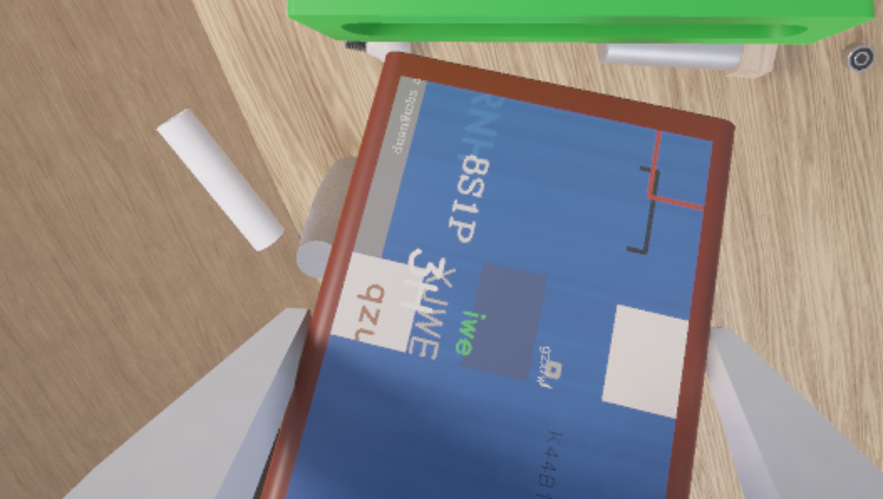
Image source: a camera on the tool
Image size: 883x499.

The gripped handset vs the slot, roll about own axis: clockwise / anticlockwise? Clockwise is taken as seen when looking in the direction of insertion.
clockwise

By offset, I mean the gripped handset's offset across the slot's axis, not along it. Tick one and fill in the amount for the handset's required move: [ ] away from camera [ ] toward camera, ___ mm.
Toward camera, 26.6 mm

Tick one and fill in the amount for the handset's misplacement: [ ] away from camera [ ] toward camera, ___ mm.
Away from camera, 26.6 mm

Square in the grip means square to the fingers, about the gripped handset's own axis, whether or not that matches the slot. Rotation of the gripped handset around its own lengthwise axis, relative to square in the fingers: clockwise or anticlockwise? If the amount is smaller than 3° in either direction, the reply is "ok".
ok

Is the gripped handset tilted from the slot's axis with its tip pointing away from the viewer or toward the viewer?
away

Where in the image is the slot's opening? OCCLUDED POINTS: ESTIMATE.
(564, 31)

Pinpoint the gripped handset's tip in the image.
(556, 90)

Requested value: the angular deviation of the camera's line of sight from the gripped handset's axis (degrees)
74

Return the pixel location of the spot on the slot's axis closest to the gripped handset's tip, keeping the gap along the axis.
(564, 75)

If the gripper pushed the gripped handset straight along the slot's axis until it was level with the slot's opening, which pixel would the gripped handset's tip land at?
(557, 55)
